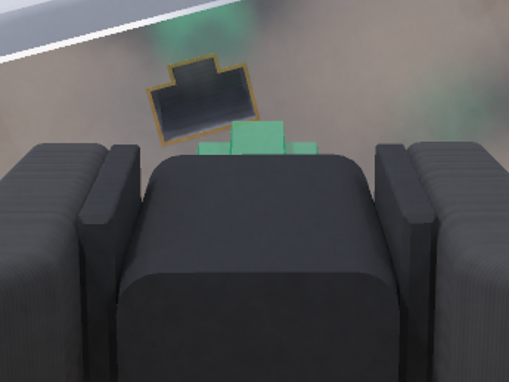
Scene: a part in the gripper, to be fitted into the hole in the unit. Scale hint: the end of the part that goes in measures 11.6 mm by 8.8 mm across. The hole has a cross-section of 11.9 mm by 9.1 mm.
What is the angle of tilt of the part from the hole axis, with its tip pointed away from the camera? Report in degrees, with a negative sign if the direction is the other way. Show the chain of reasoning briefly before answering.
Tip at (257, 173)
30 mm back along its center line: (258, 305)
If it were straight, that would be at (308, 319)
The difference has a component of 26.6 px toward the camera
At about 12.53 px/mm, that's 26.6 / 12.53 = 2.1 mm
Its rear end leans asin(2.1 / 30) = 4° that way, so its tip points away from the camera
So: 4
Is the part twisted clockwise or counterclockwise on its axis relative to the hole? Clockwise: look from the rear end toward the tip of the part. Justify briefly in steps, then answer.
Across its tip, its midline runs from (199, 173) to (315, 173)
Matched to the hole, that would run from (201, 186) to (314, 160)
So it's rolled about 14° clockwise
So: clockwise
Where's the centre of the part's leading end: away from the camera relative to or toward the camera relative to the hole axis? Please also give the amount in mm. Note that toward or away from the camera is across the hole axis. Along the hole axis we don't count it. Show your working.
Tip at (257, 173), hole at (203, 104)
Gap along the axis ≈ 28.0 mm
Pushed straight in, it lands at (230, 95)
Its miss has a component of 1.0 px toward the camera
Scale that way ≈ 7.63 px/mm
Offset = 1.0 / 7.63 = 0.1 mm
So: toward, 0.1 mm
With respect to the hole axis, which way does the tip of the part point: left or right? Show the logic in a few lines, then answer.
Tip at (257, 173)
30 mm back along its center line: (258, 305)
If it were straight, that would be at (308, 319)
The difference has a component of 44.3 px left
At about 13.94 px/mm, that's 44.3 / 13.94 = 3.2 mm
Its rear end leans asin(3.2 / 30) = 6° that way, so its tip points right
So: right
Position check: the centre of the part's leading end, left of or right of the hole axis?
right
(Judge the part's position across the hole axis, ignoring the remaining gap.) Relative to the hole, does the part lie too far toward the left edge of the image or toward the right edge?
It lies too far toward the right edge.
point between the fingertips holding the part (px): (257, 221)
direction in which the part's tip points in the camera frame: [-0.01, -0.20, 0.98]
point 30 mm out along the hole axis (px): (225, 192)
